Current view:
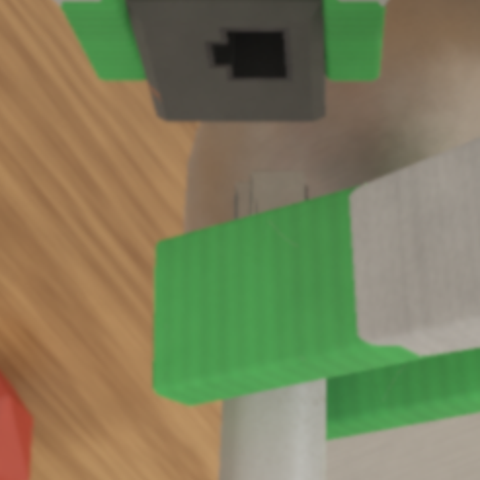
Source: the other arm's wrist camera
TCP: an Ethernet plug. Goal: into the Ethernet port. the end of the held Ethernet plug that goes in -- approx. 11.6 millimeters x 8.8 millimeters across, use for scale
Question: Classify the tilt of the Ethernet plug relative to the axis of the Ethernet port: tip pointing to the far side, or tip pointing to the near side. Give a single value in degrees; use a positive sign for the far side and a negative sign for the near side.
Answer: -1
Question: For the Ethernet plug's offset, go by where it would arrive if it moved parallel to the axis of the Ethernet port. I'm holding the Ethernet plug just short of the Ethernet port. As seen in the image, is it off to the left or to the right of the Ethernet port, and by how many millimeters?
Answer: To the right, 4 mm
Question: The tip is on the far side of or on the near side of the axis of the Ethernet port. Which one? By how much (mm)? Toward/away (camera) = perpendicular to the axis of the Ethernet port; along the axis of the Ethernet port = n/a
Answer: Far side, 1 mm
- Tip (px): (280, 188)
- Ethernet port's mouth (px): (257, 54)
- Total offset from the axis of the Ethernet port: 4 mm
